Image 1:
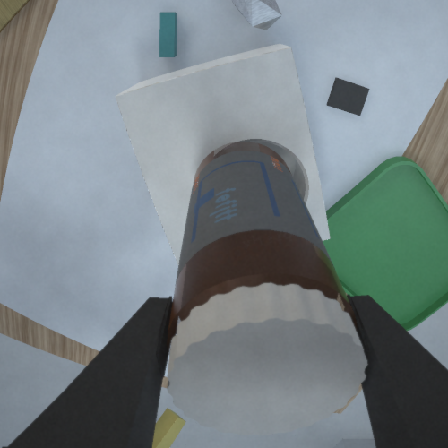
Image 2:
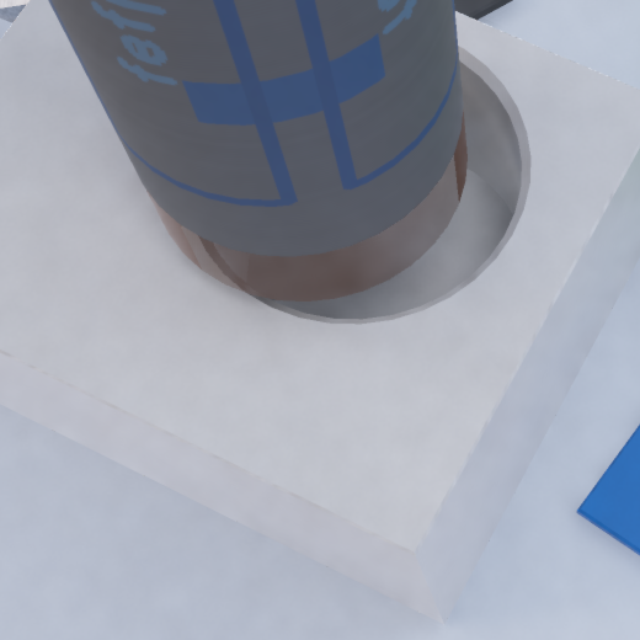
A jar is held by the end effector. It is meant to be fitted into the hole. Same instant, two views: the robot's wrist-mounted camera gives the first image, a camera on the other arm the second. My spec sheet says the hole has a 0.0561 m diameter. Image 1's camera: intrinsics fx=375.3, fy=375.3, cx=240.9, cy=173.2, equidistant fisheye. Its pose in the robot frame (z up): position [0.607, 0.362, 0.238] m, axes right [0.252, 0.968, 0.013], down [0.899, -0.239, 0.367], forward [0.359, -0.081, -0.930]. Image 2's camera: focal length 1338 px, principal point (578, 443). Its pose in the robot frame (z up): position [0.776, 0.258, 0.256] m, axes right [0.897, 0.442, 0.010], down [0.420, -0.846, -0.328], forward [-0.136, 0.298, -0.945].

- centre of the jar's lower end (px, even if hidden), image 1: (242, 188)
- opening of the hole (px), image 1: (254, 191)
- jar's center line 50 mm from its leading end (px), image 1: (249, 236)
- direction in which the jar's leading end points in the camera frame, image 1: [-0.05, -0.36, 0.93]
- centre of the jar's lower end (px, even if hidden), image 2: (312, 167)
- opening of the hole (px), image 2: (358, 166)
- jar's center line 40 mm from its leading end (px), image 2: (267, 12)
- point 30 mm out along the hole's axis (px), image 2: (330, 62)
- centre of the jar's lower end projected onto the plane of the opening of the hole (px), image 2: (316, 178)
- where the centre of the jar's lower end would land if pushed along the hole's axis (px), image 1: (242, 185)

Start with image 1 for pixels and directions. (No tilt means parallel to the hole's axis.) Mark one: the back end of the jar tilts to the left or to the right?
right

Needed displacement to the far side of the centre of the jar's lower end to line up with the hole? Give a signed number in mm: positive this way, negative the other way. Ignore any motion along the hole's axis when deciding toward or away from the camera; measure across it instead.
4.3

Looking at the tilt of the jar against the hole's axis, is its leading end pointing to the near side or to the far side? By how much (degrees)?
0°

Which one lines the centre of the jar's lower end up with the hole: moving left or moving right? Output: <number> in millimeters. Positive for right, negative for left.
6.2

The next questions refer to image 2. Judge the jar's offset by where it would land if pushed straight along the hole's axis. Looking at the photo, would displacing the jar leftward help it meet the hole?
No

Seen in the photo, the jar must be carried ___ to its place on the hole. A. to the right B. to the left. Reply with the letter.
A

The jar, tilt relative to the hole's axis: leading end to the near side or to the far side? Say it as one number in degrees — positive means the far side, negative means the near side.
-1

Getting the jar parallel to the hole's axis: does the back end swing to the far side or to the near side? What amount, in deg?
near side, 1°
